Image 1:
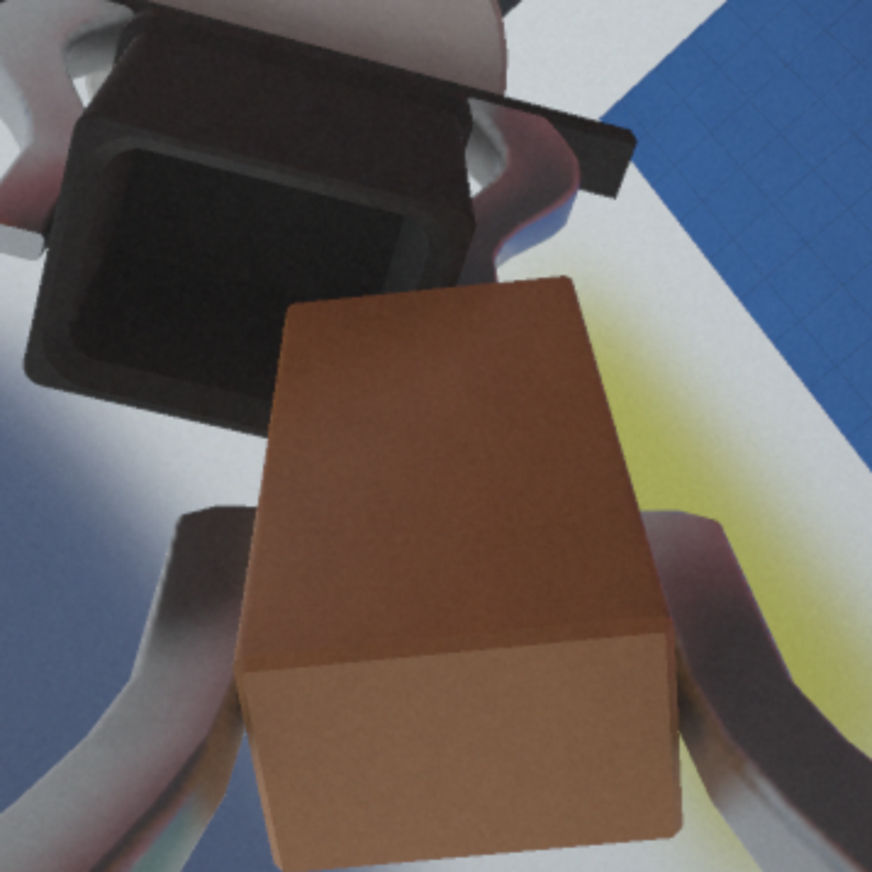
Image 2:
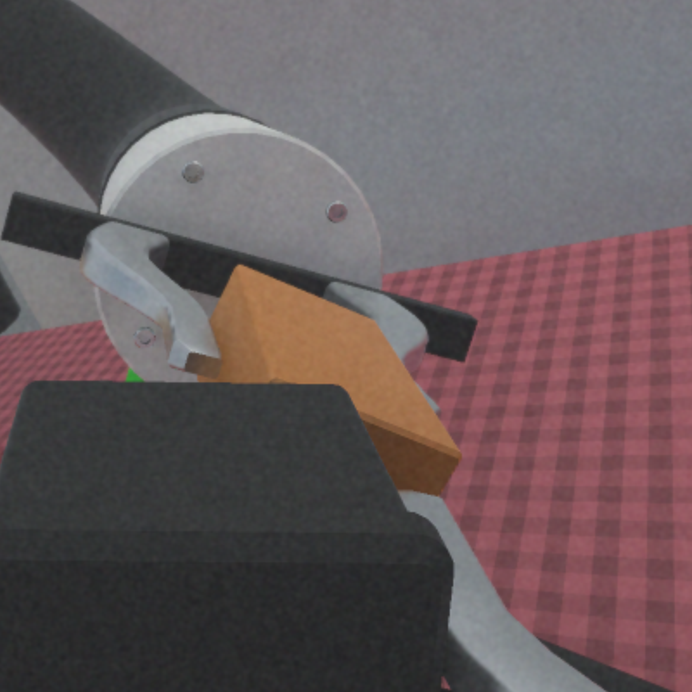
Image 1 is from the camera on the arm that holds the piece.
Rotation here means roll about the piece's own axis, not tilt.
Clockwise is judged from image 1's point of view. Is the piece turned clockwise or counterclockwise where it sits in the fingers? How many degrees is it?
counterclockwise, 7.7 deg
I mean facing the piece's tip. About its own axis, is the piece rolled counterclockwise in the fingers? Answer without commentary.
no
